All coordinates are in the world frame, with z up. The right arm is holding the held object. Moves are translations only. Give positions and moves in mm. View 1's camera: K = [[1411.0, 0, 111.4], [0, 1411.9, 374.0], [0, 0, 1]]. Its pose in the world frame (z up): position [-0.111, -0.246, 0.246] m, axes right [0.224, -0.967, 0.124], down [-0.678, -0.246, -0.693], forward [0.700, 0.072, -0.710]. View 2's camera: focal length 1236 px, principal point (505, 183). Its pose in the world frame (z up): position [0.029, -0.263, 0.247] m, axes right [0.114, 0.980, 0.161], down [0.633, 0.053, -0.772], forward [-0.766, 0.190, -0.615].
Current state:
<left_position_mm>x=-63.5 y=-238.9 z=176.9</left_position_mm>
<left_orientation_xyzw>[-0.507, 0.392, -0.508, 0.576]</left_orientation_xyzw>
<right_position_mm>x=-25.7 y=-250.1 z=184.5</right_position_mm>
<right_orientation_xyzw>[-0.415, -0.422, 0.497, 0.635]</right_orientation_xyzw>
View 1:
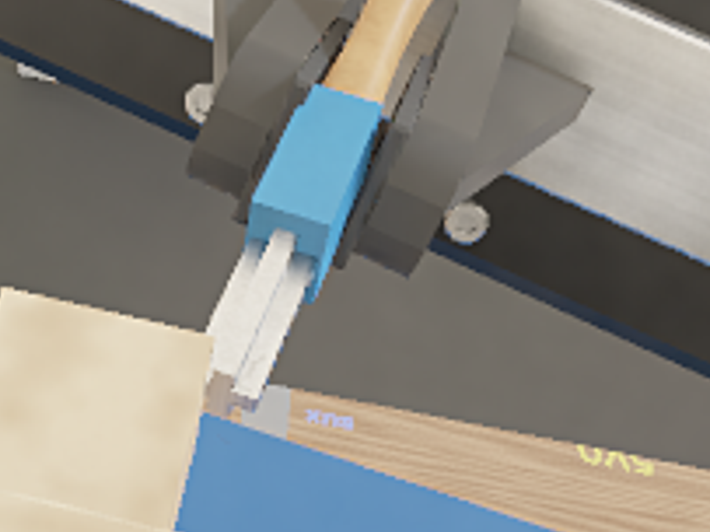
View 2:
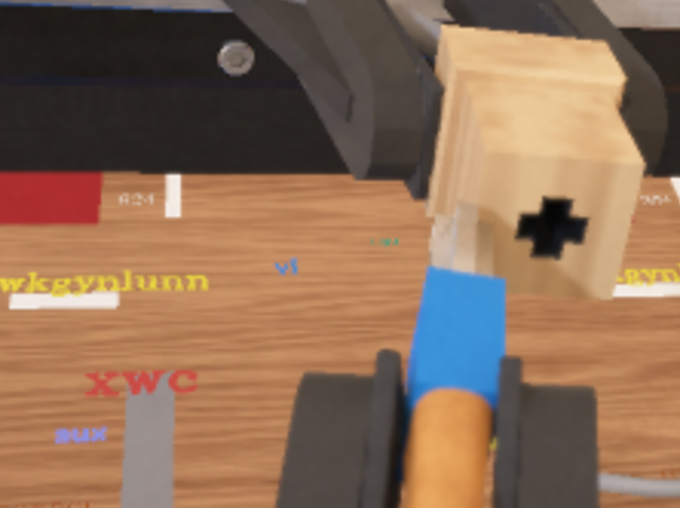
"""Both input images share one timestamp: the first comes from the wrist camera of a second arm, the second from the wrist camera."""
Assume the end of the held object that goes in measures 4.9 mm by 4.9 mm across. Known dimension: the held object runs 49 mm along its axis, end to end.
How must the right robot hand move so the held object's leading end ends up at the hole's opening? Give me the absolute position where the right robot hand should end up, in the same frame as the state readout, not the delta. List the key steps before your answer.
Now at x=-25.7 y=-250.1 z=184.5
Move by x=-0.5 y=7.6 z=-0.3
x: -25.7 - 0.5 = -26.2
y: -250.1 + 7.6 = -242.5
z: 184.5 - 0.3 = 184.2
Final answer: x=-26.2 y=-242.5 z=184.2
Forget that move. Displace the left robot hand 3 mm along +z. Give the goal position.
x=-63.5 y=-238.9 z=179.9
